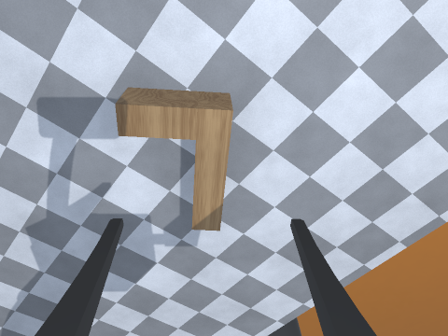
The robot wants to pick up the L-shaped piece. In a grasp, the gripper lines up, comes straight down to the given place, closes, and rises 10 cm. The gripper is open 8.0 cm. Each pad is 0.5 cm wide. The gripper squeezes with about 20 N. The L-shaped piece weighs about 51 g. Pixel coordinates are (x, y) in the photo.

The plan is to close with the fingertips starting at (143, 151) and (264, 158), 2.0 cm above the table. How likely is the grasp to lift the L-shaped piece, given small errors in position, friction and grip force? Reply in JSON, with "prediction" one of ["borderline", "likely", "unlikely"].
{"prediction": "likely"}
